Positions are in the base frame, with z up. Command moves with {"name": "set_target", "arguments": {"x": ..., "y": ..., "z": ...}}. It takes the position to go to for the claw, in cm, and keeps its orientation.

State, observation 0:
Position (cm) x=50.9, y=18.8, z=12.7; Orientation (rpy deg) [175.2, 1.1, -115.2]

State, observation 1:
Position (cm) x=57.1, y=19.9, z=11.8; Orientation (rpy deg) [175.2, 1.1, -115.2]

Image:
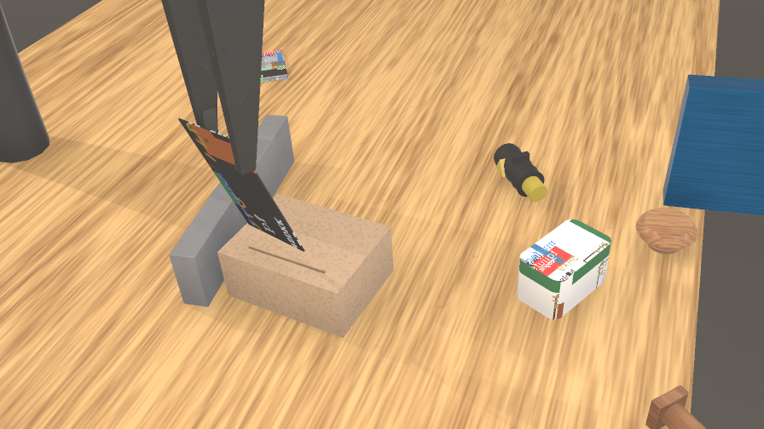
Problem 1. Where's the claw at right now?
x=57.1, y=19.9, z=11.8
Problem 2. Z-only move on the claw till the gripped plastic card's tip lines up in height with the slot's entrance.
{"name": "set_target", "arguments": {"x": 57.1, "y": 19.9, "z": 10.7}}
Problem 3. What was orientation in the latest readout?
[175.2, 1.1, -115.2]
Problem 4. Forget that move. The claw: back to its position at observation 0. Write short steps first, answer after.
Now at x=57.1, y=19.9, z=11.8
Move by x=-6.2, y=-1.1, z=0.9
x: 57.1 - 6.2 = 50.9
y: 19.9 - 1.1 = 18.8
z: 11.8 + 0.9 = 12.7
Final answer: {"name": "set_target", "arguments": {"x": 50.9, "y": 18.8, "z": 12.7}}
